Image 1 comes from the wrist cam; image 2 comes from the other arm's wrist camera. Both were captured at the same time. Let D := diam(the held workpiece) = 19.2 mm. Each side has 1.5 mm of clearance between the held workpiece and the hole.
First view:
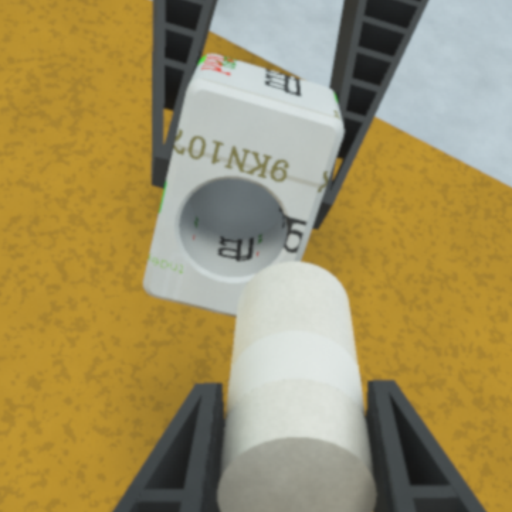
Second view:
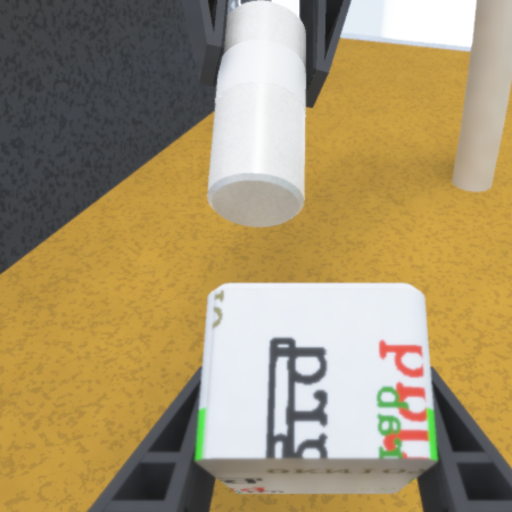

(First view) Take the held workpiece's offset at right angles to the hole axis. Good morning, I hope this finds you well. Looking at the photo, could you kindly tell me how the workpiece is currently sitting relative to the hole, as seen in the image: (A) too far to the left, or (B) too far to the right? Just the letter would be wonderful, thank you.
B
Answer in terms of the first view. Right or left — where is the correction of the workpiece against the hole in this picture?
Left
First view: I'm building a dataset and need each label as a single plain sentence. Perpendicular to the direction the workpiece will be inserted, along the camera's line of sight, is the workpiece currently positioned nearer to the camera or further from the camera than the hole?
It is positioned further from the camera.
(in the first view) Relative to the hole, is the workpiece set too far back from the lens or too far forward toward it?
Too far back from the lens, 1.3 mm.
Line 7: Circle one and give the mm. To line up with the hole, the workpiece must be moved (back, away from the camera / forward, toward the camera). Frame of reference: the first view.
Forward, toward the camera, 1.3 mm
